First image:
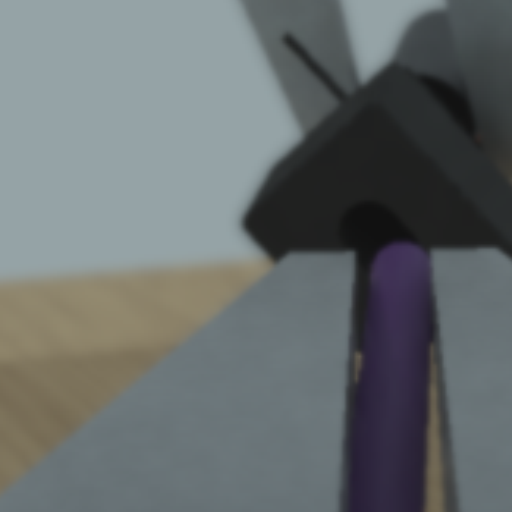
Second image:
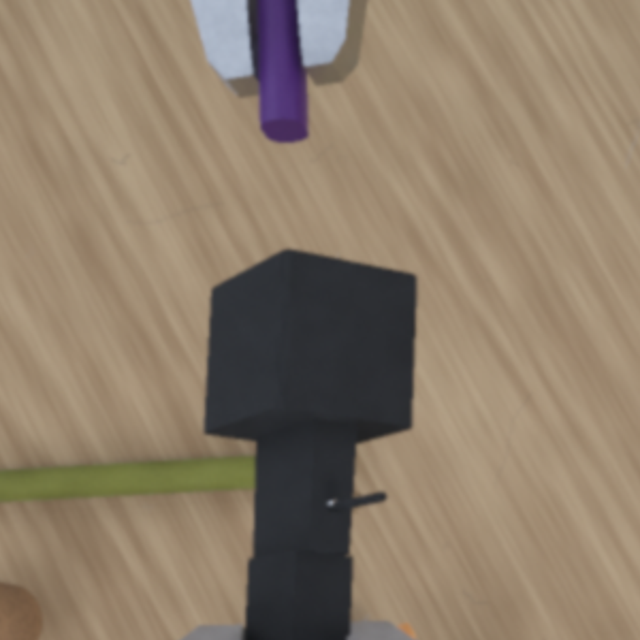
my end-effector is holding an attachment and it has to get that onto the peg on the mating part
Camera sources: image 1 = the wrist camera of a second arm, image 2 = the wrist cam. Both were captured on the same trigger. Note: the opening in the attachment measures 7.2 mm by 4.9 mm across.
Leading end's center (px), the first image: (379, 242)
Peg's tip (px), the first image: (402, 288)
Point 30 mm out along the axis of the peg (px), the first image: (411, 185)
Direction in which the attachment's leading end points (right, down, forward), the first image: [-0.11, 0.24, -0.97]
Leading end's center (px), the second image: (312, 281)
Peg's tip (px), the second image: (284, 131)
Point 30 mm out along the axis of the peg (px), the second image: (292, 419)
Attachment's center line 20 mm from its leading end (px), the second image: (303, 476)
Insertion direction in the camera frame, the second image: [-0.03, -0.99, 0.14]
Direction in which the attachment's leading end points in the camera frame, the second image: [0.04, -0.99, 0.13]
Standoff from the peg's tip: 16 mm
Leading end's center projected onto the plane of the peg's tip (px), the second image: (307, 132)
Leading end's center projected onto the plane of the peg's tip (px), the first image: (372, 301)
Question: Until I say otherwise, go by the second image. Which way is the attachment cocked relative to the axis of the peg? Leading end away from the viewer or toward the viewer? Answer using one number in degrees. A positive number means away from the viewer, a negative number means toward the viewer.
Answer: 0
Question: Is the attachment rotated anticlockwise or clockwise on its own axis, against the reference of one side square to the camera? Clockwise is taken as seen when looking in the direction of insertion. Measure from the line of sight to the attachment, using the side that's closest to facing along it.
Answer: Clockwise
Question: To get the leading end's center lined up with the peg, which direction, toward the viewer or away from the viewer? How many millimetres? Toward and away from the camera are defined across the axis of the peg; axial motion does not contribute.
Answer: 0 mm
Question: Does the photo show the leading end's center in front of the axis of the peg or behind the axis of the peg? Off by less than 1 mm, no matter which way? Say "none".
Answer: none
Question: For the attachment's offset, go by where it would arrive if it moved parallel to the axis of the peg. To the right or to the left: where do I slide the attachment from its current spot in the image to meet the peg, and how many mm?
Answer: To the left, 2 mm
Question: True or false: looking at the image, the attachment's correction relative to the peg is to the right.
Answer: False
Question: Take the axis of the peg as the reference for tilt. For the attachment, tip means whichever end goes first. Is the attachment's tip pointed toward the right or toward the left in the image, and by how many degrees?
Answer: Toward the right, 4°
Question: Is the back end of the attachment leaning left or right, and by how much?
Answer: Left, 4°
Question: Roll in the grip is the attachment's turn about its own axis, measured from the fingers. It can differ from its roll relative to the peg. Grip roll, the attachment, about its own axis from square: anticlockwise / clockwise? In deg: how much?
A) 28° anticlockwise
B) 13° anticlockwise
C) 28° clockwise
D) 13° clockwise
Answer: C
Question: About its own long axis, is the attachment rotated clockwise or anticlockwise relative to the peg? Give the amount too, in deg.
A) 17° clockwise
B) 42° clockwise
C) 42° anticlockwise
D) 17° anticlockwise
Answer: B
